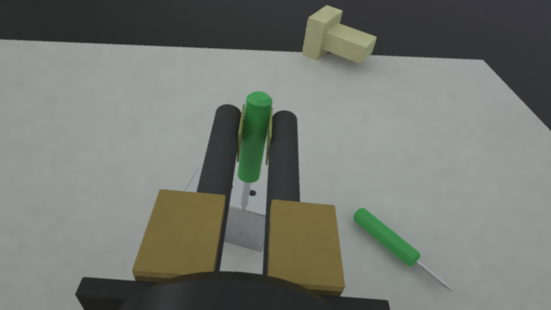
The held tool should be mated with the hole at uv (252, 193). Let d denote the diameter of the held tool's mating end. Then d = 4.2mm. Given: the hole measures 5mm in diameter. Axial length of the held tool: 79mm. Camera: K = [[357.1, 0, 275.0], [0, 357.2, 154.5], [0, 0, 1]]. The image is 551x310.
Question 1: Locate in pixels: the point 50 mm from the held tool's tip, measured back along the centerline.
[252, 145]

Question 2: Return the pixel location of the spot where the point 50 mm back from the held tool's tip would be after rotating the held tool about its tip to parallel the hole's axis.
[247, 152]

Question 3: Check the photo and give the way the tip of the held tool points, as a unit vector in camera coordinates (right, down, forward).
[-0.15, 0.77, 0.61]

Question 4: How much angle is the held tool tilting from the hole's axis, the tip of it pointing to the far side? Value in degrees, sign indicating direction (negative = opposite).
-7

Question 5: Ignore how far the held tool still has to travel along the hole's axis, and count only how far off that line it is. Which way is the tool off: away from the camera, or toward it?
toward

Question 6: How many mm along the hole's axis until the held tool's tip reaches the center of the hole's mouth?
0.2 mm

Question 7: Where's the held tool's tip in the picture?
[243, 210]

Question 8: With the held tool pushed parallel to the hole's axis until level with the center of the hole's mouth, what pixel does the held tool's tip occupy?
[243, 211]

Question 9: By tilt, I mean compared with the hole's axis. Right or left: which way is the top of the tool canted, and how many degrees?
Right, 3 degrees

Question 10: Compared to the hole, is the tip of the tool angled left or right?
Left.
